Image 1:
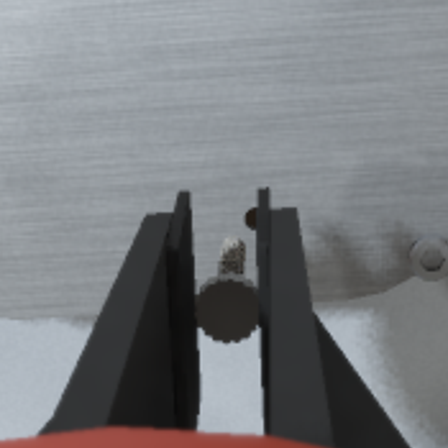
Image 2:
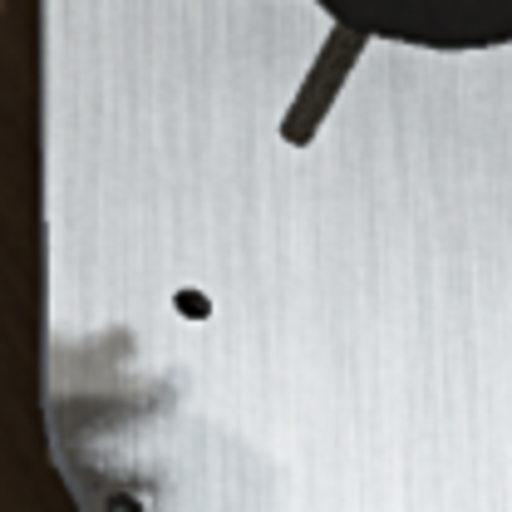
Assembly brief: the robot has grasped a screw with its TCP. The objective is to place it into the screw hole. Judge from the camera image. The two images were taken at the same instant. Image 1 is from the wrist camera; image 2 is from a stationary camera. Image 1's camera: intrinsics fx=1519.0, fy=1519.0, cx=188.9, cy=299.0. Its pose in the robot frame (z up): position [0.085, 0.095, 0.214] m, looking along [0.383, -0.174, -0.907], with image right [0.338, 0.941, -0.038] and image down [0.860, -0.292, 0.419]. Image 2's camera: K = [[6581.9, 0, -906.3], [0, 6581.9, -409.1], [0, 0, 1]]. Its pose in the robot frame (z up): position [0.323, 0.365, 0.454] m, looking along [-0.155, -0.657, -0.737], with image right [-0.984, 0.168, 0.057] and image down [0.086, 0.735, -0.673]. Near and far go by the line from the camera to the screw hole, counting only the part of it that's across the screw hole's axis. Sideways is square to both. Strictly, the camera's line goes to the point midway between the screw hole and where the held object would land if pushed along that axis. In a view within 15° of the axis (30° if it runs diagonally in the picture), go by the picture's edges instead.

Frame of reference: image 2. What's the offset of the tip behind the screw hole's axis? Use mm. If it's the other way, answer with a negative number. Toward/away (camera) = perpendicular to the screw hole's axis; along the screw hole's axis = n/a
3
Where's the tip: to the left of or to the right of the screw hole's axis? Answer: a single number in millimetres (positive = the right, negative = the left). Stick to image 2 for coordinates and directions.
1
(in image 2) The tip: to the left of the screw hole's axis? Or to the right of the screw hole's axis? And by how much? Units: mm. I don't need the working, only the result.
right, 1 mm
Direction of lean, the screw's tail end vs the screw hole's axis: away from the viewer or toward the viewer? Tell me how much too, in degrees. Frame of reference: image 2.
0°
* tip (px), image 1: [233, 247]
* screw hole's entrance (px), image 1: [256, 219]
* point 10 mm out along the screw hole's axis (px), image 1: [256, 238]
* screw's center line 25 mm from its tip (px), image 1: [228, 309]
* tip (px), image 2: [295, 133]
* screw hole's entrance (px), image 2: [192, 304]
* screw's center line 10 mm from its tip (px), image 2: [337, 57]
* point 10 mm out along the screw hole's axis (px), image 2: [231, 232]
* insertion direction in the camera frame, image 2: [-0.19, 0.65, 0.73]
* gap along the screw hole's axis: 21 mm
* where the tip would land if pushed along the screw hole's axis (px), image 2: [214, 283]
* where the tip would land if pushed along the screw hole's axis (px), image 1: [236, 206]
